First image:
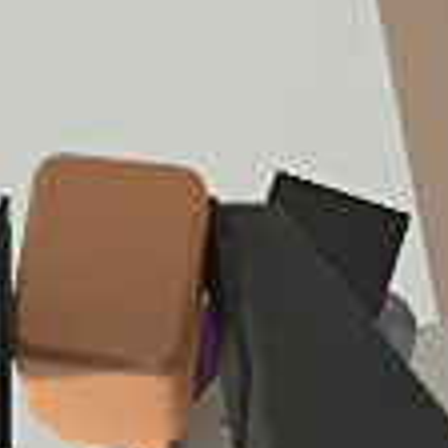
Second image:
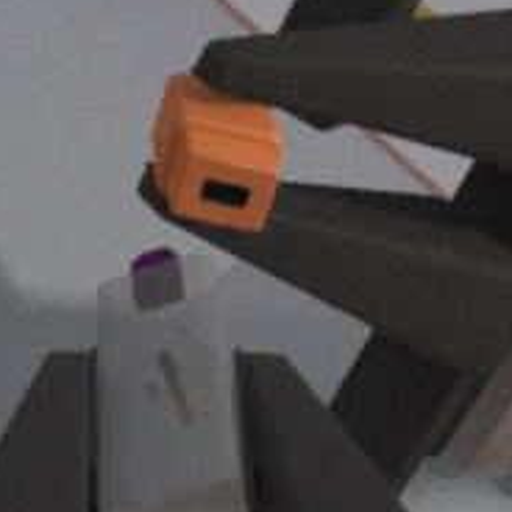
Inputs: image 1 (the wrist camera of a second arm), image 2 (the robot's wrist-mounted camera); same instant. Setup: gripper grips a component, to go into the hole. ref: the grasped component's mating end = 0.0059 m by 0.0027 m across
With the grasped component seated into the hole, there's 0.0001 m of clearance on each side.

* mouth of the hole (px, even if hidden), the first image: [121, 371]
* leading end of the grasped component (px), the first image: [201, 324]
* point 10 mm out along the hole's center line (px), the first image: [126, 410]
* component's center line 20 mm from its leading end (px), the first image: [201, 397]
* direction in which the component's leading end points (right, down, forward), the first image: [-0.10, -0.52, -0.85]
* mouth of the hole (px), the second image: [224, 194]
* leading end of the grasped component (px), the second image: [155, 254]
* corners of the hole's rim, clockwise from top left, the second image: [205, 179], [251, 189], [244, 208], [199, 199]
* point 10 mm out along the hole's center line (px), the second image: [232, 232]
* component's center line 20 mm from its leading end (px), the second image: [162, 347]
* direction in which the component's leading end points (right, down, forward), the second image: [0.01, -0.51, 0.86]
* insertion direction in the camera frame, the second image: [0.01, -0.51, 0.86]
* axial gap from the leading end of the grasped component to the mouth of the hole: 9.8 mm
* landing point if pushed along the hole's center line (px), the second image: [151, 216]
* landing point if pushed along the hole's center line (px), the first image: [201, 281]
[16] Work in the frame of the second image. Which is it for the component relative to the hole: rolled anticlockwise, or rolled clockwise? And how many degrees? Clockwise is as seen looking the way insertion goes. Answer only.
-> 33 degrees anticlockwise
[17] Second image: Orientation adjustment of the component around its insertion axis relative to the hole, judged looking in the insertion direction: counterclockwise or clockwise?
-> clockwise
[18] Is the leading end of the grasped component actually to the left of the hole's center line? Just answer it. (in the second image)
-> yes
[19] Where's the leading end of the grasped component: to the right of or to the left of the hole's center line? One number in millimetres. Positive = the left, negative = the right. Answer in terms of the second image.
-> 9.9
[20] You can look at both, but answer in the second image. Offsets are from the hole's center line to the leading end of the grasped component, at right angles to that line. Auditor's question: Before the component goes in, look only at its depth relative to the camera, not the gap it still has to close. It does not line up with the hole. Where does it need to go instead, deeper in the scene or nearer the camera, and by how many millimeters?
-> Nearer the camera, 1.8 mm
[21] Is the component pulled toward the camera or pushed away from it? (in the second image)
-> pushed
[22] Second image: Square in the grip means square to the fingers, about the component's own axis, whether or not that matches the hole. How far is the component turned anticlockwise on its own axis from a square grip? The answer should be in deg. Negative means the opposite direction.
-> 20
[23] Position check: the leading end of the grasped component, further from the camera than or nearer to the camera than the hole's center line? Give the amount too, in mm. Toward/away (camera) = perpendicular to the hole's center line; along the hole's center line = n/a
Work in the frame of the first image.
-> 7.4 mm further
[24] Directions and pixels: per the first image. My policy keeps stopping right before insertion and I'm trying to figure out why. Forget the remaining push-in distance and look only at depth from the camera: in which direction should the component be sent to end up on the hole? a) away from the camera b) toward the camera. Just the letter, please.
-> b
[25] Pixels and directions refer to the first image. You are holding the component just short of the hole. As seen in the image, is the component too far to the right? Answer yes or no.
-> Yes
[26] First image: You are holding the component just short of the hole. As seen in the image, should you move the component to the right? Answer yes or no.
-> No
